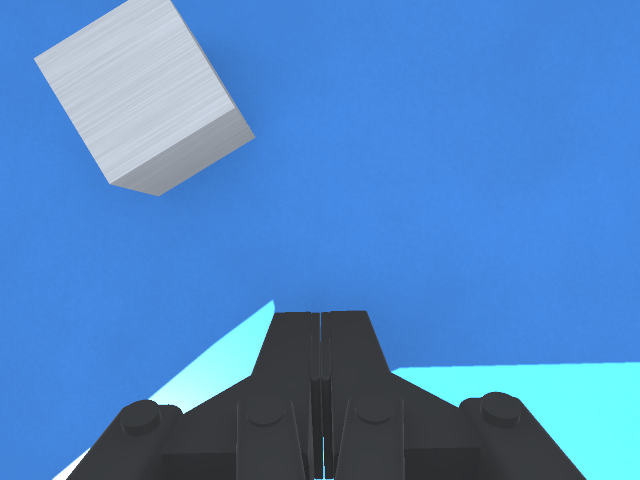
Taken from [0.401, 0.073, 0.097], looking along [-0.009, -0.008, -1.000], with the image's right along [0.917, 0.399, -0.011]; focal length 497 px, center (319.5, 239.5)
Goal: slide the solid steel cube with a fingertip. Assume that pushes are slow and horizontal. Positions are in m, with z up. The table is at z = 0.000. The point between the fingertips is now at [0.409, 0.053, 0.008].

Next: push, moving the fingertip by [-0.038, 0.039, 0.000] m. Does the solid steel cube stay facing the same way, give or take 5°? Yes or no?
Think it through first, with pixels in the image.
The push goes from [321, 358] to [216, 73].
In the image, it goes mostly up.
The center of mass is at [158, 102]. Projected to the push's height, it's at [164, 107].
The push's line passes right of the center of mass.
Pushing up, right of the center of mass, turns it counterclockwise.
Answer: No
